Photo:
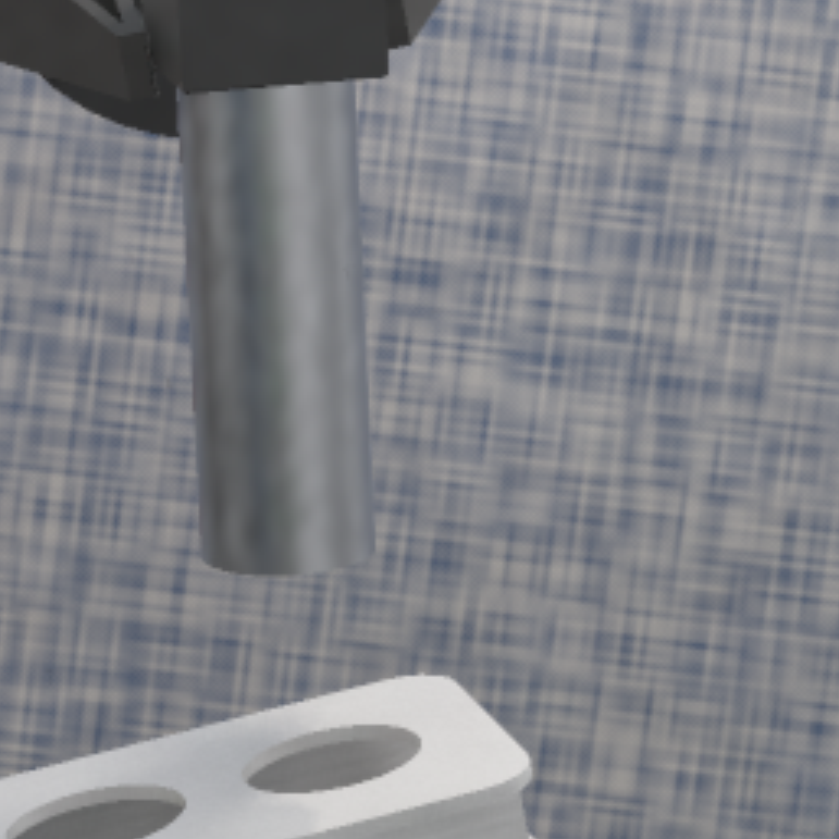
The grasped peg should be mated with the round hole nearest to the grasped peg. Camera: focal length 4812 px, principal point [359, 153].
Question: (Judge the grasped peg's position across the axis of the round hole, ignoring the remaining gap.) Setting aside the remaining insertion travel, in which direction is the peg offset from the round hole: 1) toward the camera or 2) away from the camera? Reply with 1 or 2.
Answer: 2
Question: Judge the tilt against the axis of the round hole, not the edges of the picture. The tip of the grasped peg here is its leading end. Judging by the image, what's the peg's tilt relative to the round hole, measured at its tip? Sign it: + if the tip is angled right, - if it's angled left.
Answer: -7.8°
